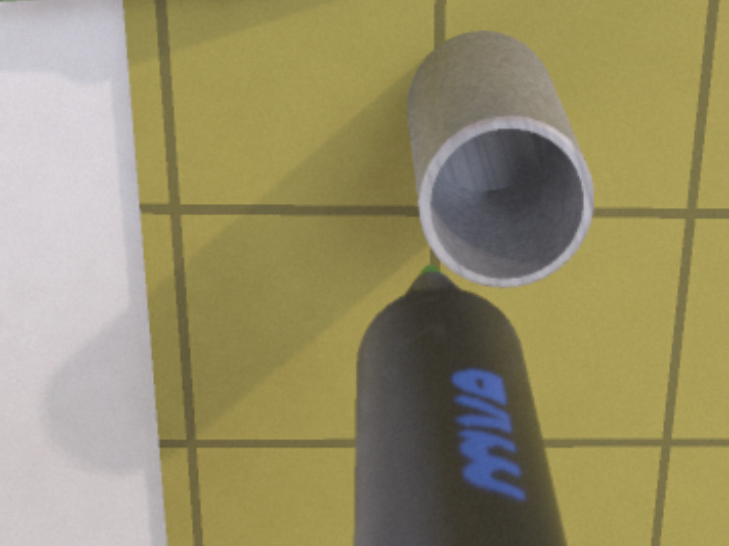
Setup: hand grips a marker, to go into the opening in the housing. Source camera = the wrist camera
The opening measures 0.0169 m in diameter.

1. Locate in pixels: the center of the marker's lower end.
(430, 271)

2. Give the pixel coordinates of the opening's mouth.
(507, 205)

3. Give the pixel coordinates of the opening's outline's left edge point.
(431, 220)

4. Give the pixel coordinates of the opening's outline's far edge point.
(519, 277)

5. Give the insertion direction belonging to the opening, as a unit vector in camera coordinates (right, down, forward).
[-0.07, -0.54, 0.84]

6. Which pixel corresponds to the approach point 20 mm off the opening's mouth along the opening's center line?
(524, 271)

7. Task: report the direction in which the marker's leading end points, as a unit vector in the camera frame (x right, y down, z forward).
[-0.06, -0.50, 0.86]

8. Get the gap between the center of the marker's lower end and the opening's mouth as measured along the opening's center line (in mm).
11.3 mm

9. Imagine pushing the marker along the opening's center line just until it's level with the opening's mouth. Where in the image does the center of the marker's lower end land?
(425, 235)

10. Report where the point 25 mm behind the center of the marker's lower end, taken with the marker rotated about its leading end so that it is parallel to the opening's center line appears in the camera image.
(442, 369)

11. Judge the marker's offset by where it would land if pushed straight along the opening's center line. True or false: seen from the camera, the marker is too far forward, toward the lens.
False

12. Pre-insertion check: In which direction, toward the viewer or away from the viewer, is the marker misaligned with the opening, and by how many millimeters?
Away from the viewer, 1.4 mm

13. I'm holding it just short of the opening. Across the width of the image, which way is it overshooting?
To the left.

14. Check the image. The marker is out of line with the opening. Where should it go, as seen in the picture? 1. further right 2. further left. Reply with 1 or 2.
1

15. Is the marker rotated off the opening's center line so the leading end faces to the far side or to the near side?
Far side

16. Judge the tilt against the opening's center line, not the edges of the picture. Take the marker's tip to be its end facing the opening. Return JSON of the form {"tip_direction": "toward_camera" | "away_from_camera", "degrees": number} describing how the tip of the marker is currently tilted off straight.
{"tip_direction": "away_from_camera", "degrees": 2}

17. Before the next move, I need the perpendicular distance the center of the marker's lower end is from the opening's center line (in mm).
9.5 mm
